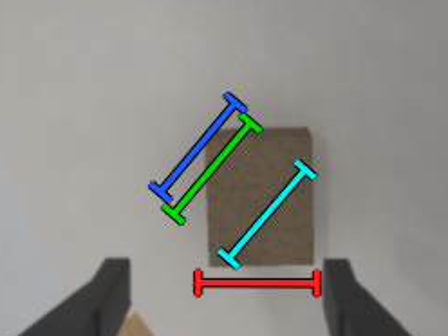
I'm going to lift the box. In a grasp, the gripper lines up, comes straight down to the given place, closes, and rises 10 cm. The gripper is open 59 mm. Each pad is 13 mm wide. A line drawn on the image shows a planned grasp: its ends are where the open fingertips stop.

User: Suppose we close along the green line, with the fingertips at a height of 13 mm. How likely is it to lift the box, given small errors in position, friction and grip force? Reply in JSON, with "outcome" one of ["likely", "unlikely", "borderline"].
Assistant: {"outcome": "unlikely"}
